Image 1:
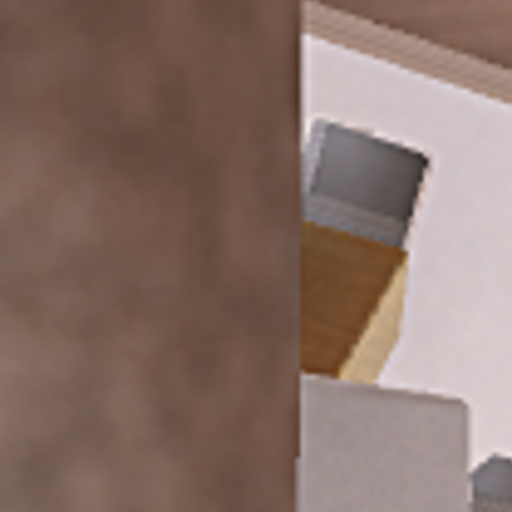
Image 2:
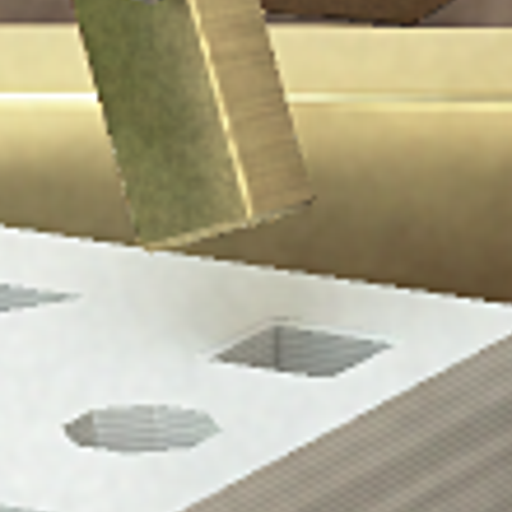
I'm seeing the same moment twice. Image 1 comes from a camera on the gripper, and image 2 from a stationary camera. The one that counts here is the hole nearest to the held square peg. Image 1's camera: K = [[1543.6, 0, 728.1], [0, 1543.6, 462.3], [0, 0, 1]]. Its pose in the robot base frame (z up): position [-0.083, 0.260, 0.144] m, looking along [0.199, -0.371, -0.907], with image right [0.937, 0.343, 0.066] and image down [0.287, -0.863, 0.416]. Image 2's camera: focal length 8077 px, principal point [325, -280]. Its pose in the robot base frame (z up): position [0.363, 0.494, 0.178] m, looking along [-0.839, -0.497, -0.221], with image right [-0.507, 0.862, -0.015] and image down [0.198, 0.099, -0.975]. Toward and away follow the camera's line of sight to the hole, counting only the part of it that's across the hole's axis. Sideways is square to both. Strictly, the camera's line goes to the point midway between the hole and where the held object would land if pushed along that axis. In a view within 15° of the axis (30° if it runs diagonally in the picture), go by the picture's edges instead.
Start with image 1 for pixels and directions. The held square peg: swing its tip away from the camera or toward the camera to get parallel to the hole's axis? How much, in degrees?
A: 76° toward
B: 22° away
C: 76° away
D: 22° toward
B
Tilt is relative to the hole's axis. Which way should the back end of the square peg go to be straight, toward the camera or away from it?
Toward the camera, by 22°.
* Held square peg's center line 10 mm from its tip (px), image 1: [305, 351]
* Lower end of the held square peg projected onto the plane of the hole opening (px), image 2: [231, 345]
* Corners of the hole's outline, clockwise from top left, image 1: [312, 117], [429, 156], [398, 264], [283, 228]
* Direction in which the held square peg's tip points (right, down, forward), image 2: [0.27, 0.96, -0.06]
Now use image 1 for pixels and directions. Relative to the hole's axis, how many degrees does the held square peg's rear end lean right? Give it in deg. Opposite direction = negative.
-2
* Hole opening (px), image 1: [356, 192]
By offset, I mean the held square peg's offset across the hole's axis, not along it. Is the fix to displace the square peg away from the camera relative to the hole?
No
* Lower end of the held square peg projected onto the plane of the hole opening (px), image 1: [365, 246]
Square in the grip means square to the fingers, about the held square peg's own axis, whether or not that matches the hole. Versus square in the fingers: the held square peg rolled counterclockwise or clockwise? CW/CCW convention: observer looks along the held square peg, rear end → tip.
Clockwise
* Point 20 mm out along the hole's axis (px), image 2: [295, 65]
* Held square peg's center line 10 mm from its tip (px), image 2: [190, 90]
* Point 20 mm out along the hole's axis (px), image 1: [314, 263]
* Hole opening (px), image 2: [300, 346]
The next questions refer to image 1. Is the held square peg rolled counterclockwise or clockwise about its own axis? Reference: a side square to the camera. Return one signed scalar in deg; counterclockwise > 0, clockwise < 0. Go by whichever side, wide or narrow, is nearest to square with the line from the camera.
19
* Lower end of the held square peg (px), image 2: [229, 231]
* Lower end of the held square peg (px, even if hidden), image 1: [350, 275]
